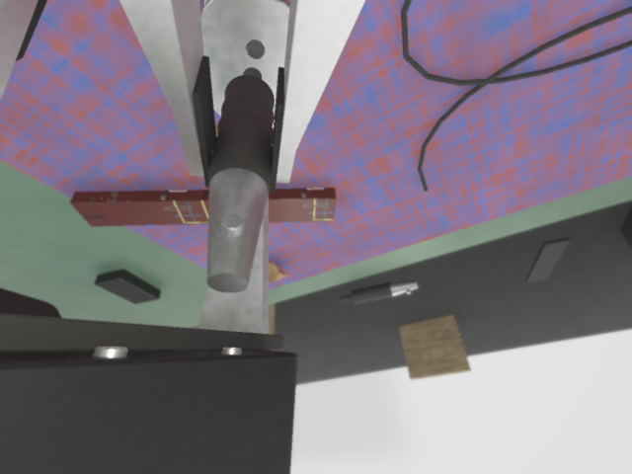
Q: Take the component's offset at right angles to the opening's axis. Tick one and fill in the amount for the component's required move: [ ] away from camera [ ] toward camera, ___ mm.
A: Toward camera, 1.4 mm
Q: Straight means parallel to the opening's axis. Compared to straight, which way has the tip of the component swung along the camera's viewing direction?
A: Away from the camera
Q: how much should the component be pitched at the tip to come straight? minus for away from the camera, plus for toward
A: +2°
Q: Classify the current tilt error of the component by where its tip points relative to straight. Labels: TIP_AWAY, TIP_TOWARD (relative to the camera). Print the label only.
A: TIP_AWAY
